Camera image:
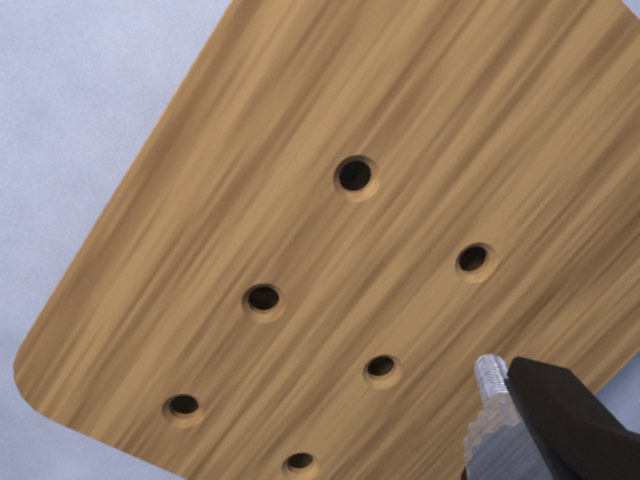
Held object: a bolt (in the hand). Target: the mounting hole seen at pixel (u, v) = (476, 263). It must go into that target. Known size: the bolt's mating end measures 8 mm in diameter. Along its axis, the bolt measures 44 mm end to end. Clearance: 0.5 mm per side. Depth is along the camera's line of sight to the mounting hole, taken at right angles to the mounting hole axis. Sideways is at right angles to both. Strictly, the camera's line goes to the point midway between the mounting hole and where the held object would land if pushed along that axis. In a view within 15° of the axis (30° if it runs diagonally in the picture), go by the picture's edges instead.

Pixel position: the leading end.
(490, 367)

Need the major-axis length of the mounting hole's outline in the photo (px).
32

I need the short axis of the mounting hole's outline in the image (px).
27

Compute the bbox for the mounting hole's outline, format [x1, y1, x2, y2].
[461, 248, 491, 277]

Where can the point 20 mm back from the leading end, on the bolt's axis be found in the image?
(502, 406)

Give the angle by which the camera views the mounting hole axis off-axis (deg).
33

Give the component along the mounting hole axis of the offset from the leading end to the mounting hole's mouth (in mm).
24.9

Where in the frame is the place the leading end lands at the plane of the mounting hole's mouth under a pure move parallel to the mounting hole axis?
(456, 318)

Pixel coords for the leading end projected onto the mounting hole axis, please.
(516, 304)

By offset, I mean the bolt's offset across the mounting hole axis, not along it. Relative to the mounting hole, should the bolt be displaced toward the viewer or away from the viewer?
Toward the viewer

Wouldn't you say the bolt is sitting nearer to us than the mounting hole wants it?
No

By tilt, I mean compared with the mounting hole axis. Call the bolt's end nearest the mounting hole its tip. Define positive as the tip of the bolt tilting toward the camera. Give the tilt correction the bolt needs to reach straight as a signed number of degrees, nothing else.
19

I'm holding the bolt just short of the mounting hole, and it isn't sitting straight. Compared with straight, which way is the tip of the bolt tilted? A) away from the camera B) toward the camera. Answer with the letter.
A

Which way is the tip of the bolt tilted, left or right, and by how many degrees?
Right, 6 degrees

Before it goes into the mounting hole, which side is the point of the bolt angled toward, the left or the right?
It's angled toward the right.

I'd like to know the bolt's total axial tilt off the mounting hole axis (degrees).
20
